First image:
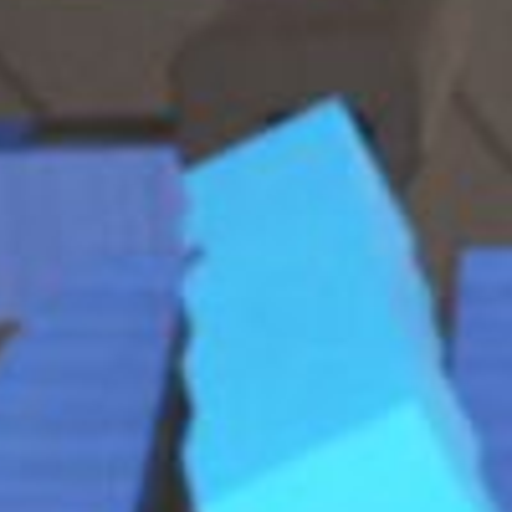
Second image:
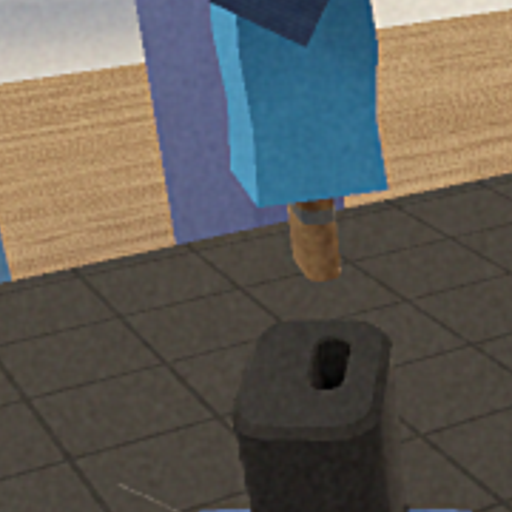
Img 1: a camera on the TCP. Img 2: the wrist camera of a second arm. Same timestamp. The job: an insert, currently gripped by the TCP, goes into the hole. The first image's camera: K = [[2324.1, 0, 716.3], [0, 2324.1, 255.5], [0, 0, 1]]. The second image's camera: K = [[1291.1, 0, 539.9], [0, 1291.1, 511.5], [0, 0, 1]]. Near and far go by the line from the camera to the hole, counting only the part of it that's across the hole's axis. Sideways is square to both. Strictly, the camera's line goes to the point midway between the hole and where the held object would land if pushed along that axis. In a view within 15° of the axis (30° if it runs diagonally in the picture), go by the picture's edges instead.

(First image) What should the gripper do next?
Swing the insert's back end 10° left and 7° away from the camera, pivoting on its tip. Twist it 23° clockwise, as seen from its back end. Then slide it straight in.

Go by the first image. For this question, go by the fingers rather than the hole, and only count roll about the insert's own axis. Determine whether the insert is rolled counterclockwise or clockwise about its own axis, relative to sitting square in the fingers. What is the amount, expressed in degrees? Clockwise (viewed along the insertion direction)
counterclockwise, 23°

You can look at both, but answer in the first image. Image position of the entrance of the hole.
(315, 134)

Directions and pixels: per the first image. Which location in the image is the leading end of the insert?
(292, 176)

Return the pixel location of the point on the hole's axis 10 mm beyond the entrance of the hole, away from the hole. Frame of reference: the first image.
(296, 169)

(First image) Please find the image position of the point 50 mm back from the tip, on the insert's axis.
(333, 408)

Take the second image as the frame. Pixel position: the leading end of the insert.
(316, 266)

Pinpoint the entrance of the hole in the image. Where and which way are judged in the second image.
(329, 361)

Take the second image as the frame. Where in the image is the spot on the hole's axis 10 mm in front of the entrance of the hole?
(319, 282)

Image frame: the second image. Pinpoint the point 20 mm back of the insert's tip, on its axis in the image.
(295, 61)

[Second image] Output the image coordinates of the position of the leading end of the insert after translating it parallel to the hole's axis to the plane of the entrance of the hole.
(330, 361)

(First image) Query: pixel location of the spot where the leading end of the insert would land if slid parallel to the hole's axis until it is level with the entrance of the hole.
(315, 134)

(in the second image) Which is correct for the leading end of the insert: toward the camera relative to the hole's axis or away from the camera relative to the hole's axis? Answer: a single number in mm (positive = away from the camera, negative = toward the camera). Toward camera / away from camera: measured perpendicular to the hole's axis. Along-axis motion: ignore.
0
